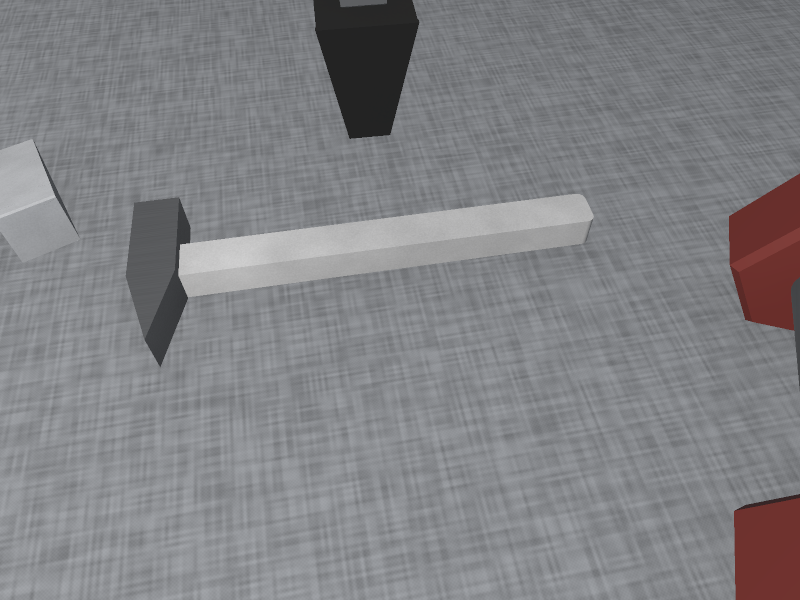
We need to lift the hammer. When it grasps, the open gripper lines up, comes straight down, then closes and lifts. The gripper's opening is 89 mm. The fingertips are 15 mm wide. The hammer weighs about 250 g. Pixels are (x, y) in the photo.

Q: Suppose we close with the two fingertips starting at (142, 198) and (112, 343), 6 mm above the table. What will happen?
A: It slips out as the fingers close.
